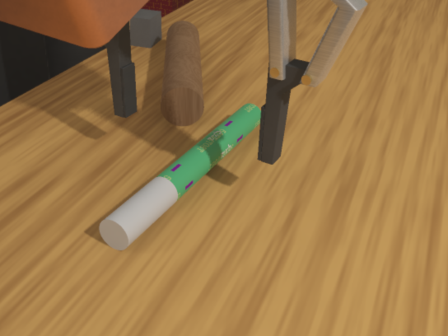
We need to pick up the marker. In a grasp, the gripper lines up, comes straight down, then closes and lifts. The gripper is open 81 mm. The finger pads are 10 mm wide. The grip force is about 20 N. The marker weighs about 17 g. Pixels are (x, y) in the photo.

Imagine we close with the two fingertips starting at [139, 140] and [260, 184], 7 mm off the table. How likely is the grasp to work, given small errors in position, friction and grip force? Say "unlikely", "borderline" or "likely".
likely
